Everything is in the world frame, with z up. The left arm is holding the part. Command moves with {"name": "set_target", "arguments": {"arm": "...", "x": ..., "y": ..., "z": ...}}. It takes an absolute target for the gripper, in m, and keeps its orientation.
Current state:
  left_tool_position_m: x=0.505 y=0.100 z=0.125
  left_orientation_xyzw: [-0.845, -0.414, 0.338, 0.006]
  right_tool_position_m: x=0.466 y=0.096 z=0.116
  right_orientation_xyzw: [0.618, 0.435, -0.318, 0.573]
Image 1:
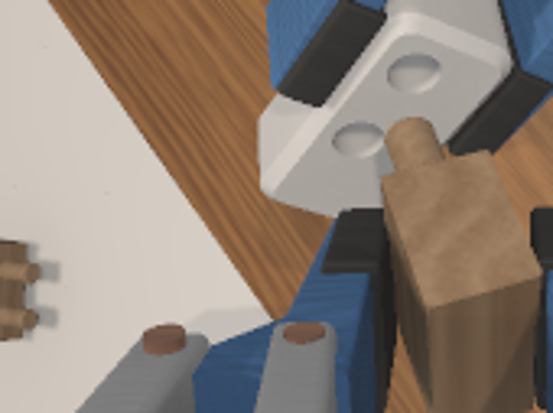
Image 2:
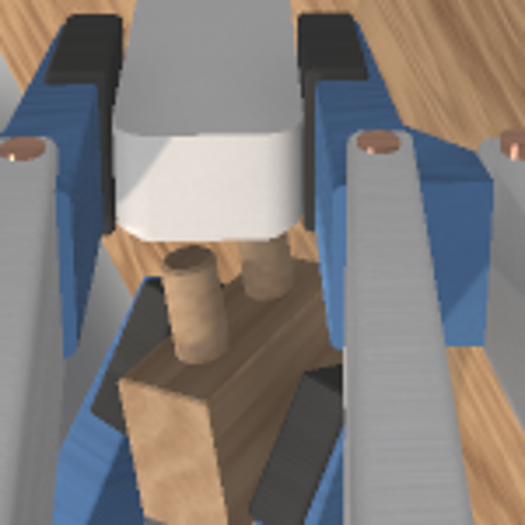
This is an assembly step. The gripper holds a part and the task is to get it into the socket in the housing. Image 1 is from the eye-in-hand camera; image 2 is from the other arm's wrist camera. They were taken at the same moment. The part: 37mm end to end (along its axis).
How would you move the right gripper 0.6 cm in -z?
{"name": "set_target", "arguments": {"arm": "right", "x": 0.466, "y": 0.096, "z": 0.110}}
